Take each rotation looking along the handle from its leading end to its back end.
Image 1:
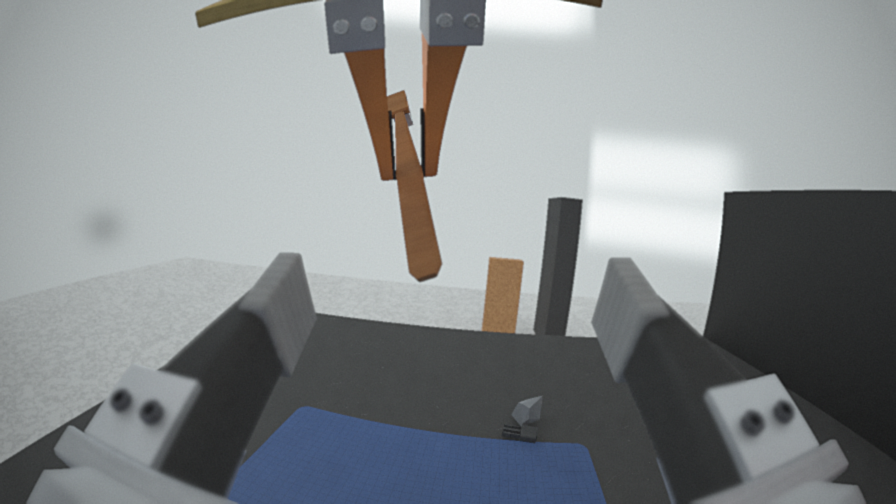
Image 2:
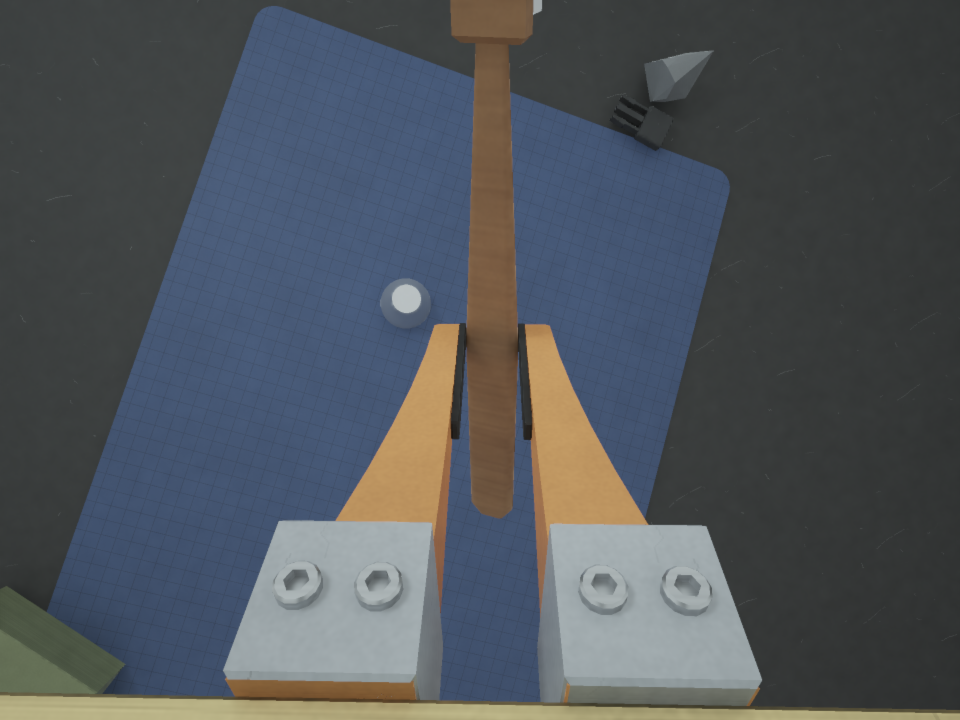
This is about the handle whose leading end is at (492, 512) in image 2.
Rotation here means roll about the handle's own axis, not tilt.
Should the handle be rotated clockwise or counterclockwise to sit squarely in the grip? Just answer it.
Clockwise
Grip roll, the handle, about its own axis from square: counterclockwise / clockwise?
Counterclockwise
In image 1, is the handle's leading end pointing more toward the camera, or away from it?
Toward
